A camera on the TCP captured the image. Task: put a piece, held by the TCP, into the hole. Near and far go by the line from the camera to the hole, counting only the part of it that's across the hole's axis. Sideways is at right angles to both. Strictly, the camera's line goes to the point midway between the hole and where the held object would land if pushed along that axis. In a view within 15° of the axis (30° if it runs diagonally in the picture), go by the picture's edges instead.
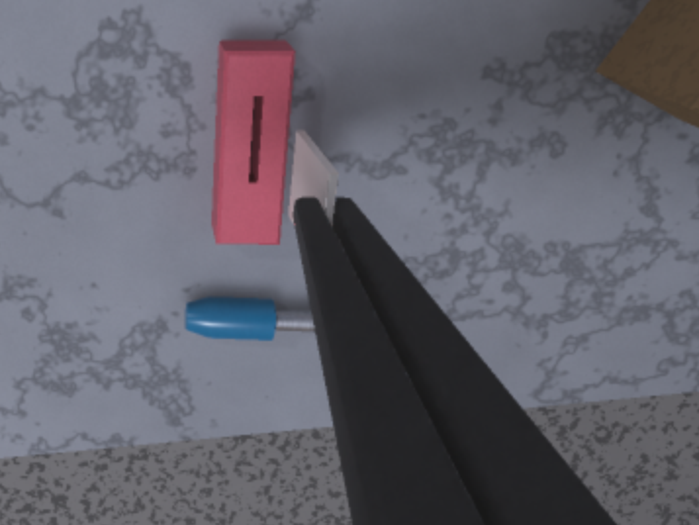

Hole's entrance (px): (255, 140)
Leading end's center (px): (296, 173)
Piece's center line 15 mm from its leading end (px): (309, 194)
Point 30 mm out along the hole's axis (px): (275, 181)
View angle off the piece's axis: 25 deg
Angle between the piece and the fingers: 7 deg
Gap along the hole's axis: 1.2 mm
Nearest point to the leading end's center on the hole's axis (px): (256, 141)
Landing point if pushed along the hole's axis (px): (295, 171)
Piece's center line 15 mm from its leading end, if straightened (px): (307, 194)
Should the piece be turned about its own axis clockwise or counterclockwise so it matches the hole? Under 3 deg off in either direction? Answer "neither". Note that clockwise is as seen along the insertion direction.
neither
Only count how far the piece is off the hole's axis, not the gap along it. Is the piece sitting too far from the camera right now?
Yes
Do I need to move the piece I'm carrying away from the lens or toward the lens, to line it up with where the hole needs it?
I need to move it toward the lens.
